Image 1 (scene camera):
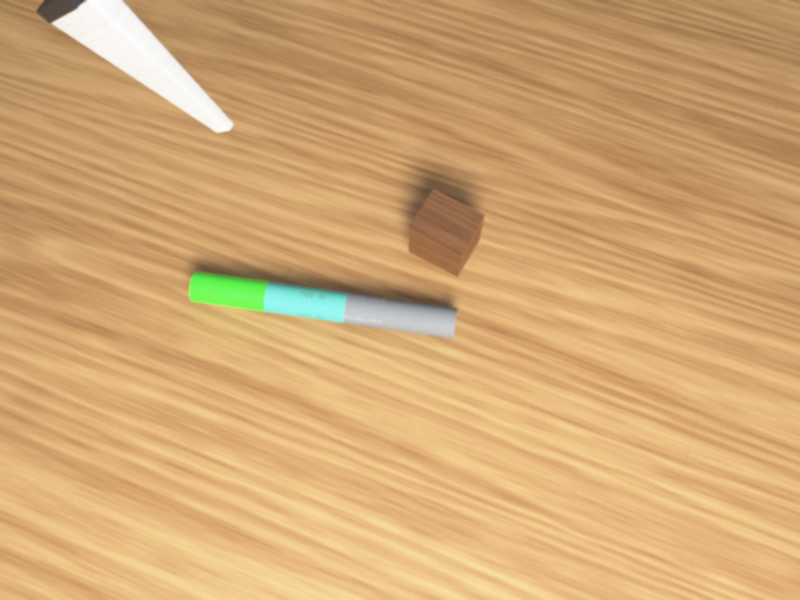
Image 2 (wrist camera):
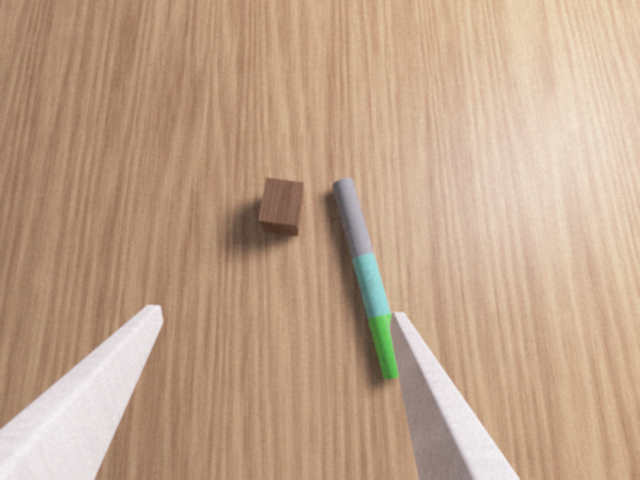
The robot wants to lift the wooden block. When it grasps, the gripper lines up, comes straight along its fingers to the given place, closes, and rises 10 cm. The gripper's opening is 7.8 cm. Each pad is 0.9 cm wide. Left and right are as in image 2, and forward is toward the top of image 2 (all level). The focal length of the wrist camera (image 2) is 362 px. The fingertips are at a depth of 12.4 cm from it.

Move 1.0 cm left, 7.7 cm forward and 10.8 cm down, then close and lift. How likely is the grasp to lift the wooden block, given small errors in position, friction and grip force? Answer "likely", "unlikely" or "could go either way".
likely

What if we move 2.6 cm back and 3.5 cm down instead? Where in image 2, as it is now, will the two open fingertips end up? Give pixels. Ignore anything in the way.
(188, 379) and (375, 383)

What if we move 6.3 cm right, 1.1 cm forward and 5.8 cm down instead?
(334, 296) and (486, 301)
